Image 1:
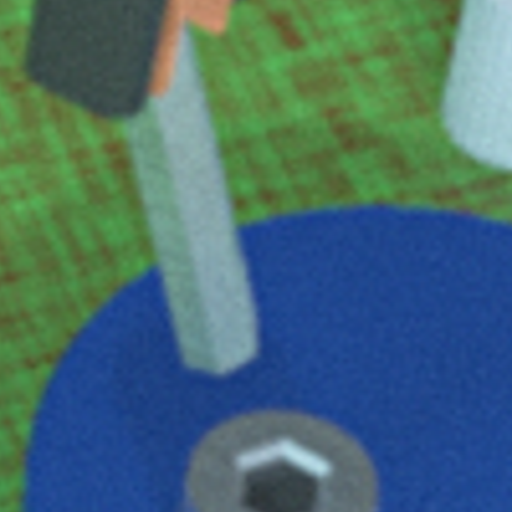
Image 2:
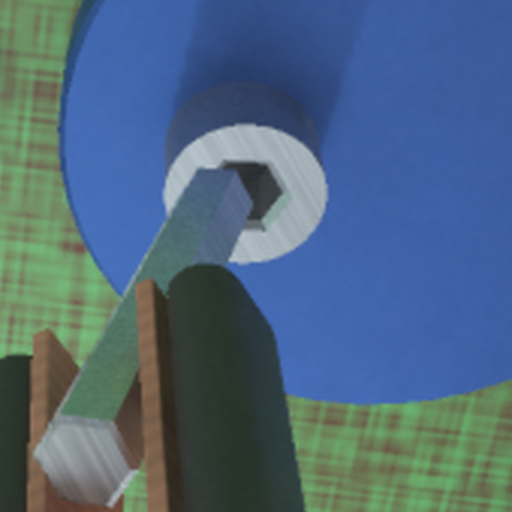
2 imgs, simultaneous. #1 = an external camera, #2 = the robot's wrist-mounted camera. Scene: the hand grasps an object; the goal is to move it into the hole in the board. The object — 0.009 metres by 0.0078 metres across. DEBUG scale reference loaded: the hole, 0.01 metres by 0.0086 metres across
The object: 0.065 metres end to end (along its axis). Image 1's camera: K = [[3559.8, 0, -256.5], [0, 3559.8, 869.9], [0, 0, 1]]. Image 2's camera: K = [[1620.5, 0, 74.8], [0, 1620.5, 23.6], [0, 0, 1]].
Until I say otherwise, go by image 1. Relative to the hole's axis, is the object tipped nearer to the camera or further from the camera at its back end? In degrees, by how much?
Further, 3 degrees

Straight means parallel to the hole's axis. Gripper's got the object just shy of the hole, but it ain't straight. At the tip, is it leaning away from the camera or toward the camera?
Toward

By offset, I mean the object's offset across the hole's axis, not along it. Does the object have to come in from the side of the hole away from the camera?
Yes

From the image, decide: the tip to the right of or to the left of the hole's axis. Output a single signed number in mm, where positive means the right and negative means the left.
-9.1

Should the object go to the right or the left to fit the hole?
It should go to the right.

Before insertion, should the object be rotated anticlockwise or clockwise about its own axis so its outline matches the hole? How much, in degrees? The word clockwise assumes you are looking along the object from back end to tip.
Clockwise, 2 degrees
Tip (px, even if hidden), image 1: (222, 348)
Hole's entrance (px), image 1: (282, 483)
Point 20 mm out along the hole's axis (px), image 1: (305, 364)
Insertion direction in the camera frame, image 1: [0.00, 0.54, 0.84]
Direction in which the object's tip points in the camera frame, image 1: [0.27, 0.61, 0.75]
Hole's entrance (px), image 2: (245, 195)
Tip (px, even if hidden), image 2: (216, 198)
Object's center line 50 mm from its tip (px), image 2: (125, 381)
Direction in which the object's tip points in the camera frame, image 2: [0.25, -0.23, 0.94]
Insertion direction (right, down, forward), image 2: [0.05, -0.44, 0.90]
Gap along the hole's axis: 15.4 mm
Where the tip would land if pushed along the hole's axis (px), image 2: (212, 134)
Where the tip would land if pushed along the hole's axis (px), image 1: (207, 439)

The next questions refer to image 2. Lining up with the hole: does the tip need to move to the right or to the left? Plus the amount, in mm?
Right, 3.6 mm

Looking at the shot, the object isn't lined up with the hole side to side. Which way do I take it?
Right

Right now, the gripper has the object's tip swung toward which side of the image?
Right
